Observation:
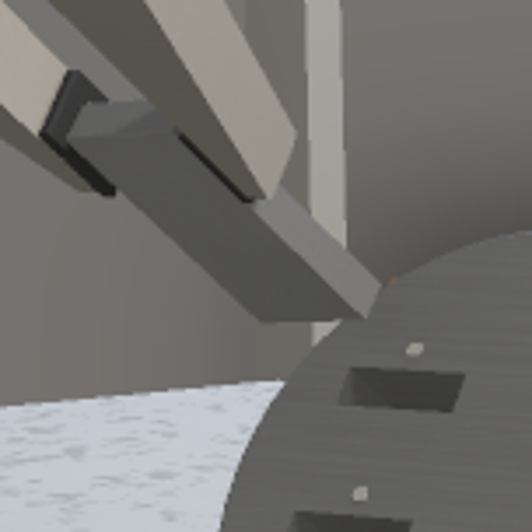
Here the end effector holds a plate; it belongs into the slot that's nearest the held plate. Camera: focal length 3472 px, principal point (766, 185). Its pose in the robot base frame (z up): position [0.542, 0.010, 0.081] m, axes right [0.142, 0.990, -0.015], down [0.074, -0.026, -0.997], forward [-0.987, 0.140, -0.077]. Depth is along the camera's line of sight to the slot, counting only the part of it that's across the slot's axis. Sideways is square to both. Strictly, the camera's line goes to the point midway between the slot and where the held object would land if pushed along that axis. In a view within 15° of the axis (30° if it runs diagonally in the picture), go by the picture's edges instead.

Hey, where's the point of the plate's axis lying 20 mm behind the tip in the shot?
(224, 211)
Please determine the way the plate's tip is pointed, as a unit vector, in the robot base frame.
[-0.53, 0.57, -0.63]
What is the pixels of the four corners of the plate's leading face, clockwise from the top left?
(277, 289), (382, 285), (366, 321), (261, 324)
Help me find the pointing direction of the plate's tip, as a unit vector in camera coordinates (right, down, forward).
[0.50, 0.58, 0.65]
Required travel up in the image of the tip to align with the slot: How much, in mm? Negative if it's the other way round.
-0.5
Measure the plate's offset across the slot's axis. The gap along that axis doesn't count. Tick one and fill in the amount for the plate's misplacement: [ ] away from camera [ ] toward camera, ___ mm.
Away from camera, 5.4 mm
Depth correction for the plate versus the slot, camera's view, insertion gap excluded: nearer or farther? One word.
nearer
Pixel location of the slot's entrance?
(400, 389)
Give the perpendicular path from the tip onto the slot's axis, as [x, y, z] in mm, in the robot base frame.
[4.2, 2.2, -2.7]
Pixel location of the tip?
(321, 305)
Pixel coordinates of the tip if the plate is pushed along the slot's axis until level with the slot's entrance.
(381, 364)
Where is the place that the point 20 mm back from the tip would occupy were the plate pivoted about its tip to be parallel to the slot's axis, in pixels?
(236, 220)
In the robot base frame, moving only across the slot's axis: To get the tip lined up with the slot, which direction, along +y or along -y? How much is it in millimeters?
2.2 mm +y
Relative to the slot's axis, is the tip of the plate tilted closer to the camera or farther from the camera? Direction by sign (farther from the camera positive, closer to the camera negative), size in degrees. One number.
-8
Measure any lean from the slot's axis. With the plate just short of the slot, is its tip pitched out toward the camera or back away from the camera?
Out toward the camera
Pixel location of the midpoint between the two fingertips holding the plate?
(192, 168)
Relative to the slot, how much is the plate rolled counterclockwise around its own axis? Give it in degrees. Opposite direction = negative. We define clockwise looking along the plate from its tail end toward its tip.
0
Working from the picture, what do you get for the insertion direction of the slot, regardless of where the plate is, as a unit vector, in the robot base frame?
[-0.64, 0.49, -0.59]
